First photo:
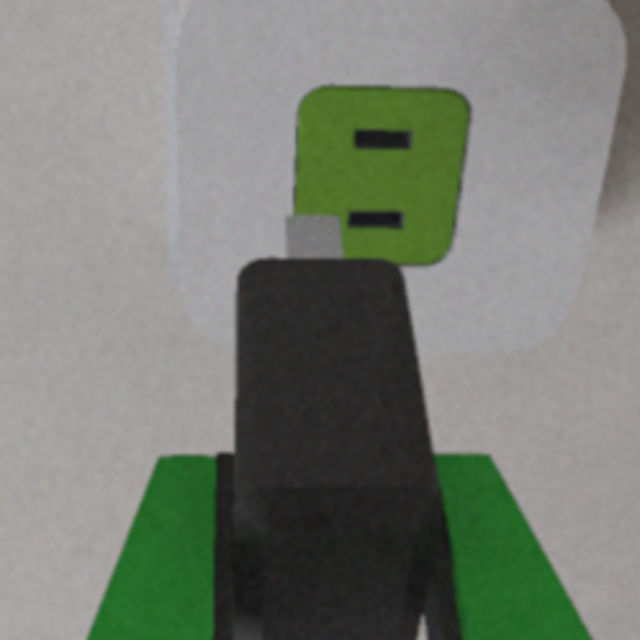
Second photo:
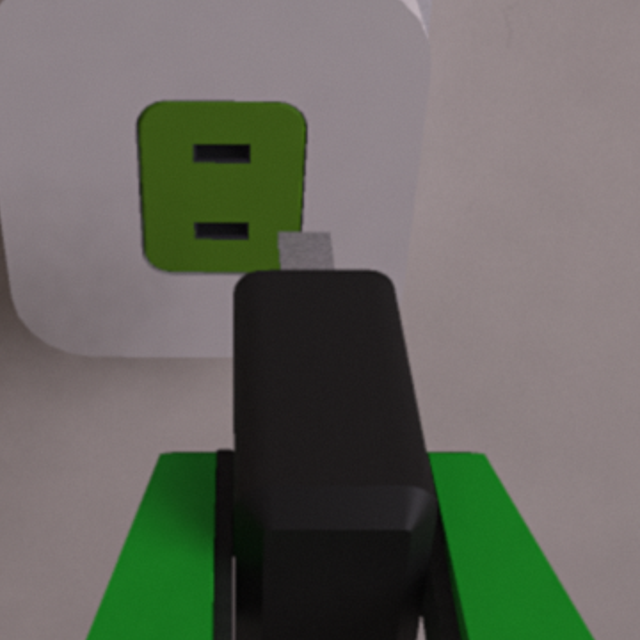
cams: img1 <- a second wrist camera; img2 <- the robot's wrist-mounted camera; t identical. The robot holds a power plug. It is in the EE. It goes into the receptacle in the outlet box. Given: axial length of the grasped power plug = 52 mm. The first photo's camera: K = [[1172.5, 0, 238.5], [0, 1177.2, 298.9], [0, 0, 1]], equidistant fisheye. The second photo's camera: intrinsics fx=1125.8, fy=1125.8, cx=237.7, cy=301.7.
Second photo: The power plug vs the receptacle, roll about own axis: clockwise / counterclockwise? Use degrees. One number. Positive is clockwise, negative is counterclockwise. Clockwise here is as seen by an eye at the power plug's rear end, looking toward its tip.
-0.6
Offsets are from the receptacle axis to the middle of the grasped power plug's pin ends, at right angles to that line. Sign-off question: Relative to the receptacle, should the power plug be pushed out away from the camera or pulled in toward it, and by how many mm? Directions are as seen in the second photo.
In toward the camera, 0.7 mm
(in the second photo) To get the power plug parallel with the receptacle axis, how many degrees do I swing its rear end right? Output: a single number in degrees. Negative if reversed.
-0.3
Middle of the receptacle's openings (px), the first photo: [379, 180]
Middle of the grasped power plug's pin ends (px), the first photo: [309, 263]
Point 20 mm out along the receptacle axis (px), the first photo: [395, 269]
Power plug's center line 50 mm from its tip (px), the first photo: [331, 601]
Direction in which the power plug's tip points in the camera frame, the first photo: [0.01, -0.62, 0.78]
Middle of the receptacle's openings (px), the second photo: [221, 193]
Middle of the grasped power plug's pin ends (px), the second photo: [302, 277]
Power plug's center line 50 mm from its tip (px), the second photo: [330, 601]
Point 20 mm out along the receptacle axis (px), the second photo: [219, 279]
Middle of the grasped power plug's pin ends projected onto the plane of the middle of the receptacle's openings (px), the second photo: [296, 195]
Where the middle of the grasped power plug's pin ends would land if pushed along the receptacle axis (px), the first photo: [302, 178]
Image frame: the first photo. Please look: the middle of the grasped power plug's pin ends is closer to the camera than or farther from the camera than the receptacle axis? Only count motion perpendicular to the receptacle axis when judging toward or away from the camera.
Closer
